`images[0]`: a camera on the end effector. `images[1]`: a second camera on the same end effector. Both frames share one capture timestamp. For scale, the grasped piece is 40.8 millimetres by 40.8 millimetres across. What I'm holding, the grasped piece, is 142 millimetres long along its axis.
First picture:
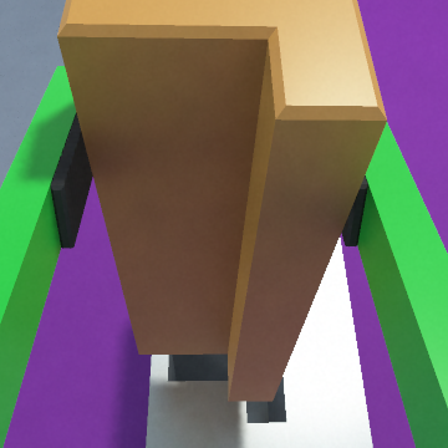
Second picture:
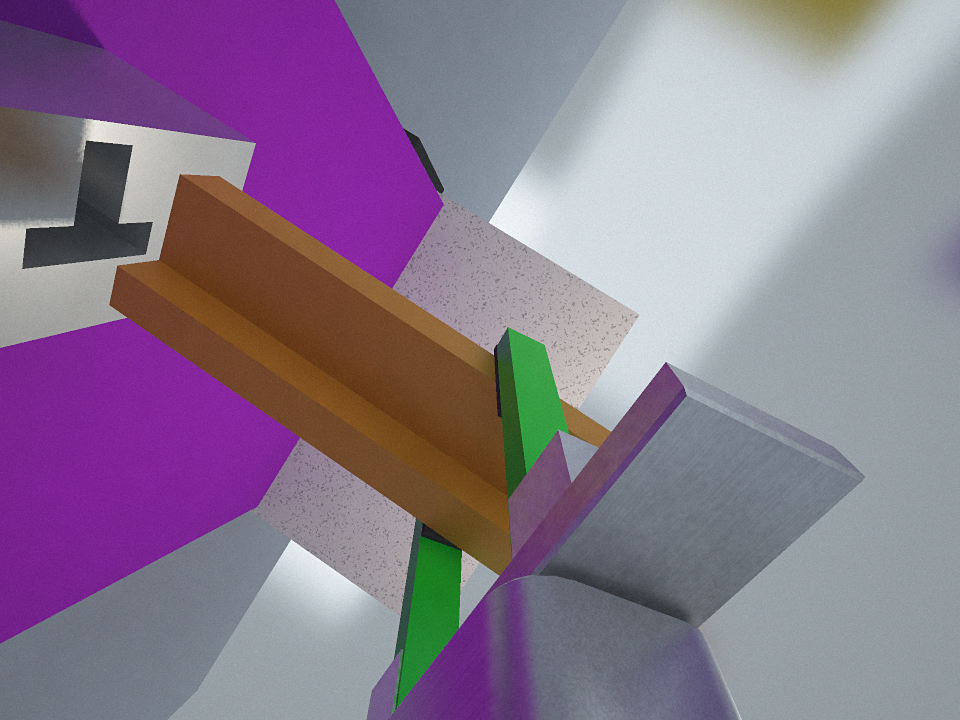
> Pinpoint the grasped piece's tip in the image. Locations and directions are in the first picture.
[204, 331]

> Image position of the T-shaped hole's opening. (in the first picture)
[225, 358]

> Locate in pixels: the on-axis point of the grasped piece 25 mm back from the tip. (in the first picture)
[205, 303]

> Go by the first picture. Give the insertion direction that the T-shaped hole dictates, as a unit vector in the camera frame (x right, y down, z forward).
[-0.02, 0.66, 0.75]

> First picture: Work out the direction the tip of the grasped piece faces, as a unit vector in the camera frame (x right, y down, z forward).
[-0.03, 0.66, 0.75]

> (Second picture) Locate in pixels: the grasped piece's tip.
[181, 235]

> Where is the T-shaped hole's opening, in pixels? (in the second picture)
[100, 205]

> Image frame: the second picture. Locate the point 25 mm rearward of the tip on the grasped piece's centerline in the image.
[245, 278]

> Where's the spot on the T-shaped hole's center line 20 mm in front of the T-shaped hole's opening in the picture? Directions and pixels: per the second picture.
[149, 237]

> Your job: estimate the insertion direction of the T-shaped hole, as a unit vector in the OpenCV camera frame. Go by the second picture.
[-0.84, -0.54, 0.08]

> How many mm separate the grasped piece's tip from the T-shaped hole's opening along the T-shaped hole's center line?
31.4 mm

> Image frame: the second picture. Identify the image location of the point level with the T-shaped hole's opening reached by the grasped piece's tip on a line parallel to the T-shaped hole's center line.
[102, 183]

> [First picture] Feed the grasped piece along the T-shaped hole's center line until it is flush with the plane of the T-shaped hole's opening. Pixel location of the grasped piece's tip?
[205, 359]

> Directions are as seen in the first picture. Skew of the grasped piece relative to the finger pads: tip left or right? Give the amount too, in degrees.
left, 1°

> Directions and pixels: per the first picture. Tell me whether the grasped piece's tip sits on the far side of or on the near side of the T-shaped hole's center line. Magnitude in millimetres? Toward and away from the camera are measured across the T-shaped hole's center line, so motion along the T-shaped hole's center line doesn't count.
near side, 0.7 mm

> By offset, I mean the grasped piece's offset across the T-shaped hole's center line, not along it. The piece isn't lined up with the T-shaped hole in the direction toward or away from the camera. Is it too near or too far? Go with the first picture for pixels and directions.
Too near

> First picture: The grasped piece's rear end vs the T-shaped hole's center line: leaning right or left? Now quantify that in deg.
right, 1°

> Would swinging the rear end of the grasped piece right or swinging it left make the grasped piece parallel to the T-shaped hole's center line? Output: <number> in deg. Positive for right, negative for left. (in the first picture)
-1

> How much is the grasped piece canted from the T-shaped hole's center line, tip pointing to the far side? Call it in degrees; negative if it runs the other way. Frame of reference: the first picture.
0

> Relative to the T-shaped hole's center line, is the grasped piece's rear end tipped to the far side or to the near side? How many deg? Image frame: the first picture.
0°

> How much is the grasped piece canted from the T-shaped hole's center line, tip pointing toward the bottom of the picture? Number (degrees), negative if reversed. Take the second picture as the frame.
-1

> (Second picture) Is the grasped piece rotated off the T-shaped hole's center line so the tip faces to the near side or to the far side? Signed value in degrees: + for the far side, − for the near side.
0

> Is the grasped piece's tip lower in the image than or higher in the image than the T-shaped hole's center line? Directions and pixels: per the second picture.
higher

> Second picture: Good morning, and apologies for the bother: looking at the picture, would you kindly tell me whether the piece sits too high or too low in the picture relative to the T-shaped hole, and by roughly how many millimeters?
Too high, by 6.0 mm
